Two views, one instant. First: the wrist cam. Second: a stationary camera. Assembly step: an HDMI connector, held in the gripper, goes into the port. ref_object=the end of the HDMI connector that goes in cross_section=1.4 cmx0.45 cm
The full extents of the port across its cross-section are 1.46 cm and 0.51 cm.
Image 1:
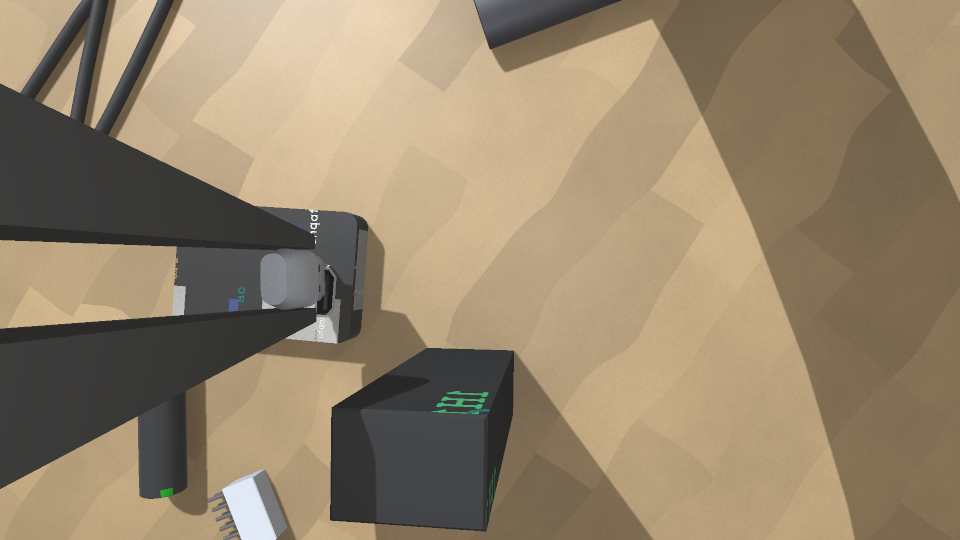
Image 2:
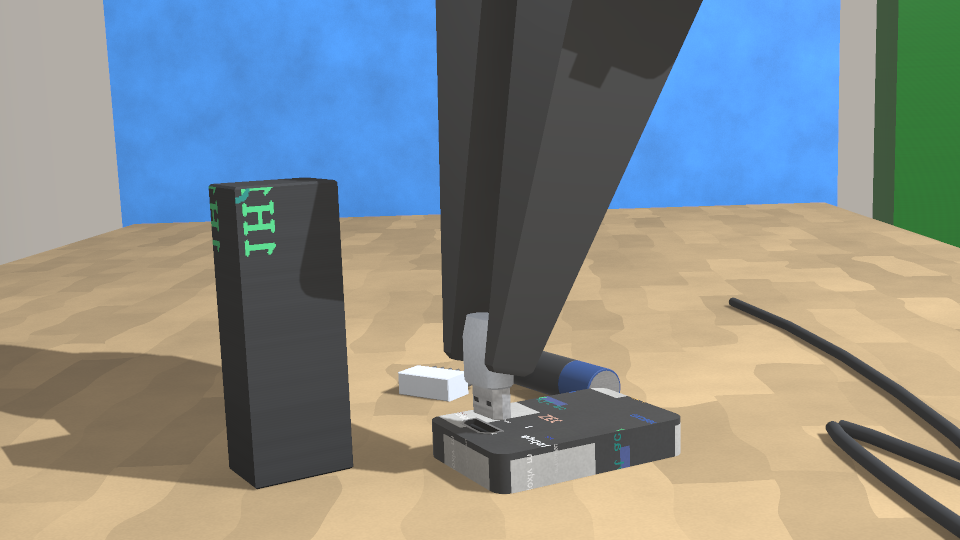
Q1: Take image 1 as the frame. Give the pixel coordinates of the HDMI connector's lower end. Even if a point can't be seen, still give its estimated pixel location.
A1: [318, 278]

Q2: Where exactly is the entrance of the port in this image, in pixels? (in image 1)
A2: [325, 292]

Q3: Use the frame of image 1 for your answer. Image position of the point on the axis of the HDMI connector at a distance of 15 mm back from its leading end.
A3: [296, 278]

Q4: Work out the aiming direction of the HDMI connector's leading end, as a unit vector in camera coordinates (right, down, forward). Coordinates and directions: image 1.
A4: [0.12, -0.01, 0.99]

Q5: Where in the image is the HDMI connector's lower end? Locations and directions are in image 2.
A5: [489, 414]

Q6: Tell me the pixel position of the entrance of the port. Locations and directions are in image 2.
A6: [479, 426]

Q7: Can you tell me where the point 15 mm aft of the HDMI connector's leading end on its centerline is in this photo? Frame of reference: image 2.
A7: [488, 362]

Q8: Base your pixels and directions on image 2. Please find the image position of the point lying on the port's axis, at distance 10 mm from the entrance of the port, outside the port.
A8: [478, 391]

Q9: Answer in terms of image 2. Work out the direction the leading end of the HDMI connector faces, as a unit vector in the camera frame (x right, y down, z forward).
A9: [0.04, 0.99, 0.16]

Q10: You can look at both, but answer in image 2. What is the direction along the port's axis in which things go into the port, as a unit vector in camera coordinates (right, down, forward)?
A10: [0.04, 0.99, 0.16]

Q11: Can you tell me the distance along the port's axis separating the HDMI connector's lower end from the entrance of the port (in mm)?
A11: 4.2

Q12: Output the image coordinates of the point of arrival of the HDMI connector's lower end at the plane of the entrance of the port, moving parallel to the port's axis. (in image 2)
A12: [490, 429]

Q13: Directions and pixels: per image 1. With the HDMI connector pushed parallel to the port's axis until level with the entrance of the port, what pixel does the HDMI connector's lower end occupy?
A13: [323, 278]

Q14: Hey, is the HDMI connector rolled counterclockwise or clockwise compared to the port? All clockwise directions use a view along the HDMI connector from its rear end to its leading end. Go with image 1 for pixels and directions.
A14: Counterclockwise

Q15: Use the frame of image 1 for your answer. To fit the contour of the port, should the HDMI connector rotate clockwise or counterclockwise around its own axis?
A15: Clockwise

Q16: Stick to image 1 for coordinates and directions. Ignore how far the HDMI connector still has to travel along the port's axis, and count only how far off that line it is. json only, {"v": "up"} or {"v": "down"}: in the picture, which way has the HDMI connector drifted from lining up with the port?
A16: {"v": "up"}

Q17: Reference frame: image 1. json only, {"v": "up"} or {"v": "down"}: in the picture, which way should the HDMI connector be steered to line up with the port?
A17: {"v": "down"}

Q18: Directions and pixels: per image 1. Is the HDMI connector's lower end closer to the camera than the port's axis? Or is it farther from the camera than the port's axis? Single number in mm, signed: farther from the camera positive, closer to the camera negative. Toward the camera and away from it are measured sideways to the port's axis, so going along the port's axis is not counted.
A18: 0.3

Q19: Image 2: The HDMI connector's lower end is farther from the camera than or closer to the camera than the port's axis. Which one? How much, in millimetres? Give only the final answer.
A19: 3.5 mm closer

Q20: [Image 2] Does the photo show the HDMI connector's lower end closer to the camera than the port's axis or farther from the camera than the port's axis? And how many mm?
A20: 3.5 mm closer
